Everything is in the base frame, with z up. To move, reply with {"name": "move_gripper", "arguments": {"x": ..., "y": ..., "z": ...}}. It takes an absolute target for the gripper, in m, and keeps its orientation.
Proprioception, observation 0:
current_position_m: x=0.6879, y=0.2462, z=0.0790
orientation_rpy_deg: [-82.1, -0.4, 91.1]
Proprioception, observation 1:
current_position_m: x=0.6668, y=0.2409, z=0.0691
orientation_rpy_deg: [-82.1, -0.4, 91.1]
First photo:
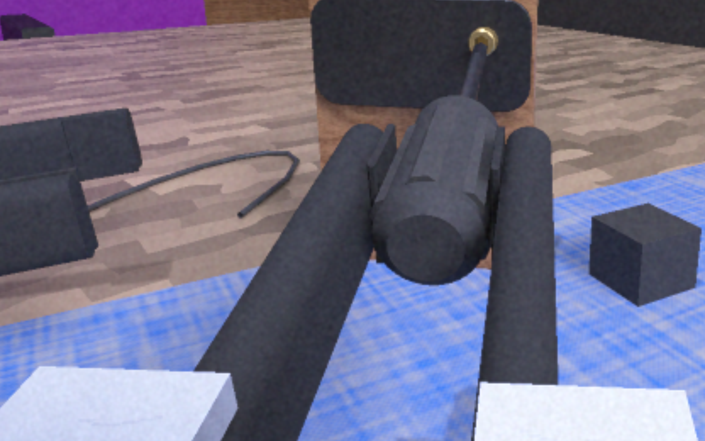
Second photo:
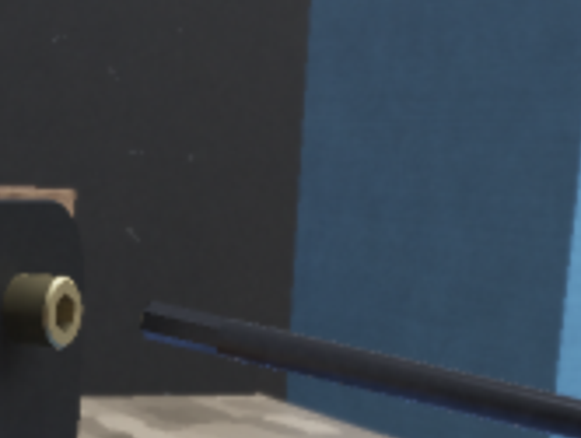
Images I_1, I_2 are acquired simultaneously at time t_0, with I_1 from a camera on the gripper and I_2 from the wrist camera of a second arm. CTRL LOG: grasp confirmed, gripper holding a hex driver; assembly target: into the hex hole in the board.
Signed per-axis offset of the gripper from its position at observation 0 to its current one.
x=-0.0211, y=-0.0053, z=-0.0099
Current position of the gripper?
x=0.6668, y=0.2409, z=0.0691
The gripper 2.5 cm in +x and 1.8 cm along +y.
{"name": "move_gripper", "arguments": {"x": 0.6918, "y": 0.2589, "z": 0.0691}}
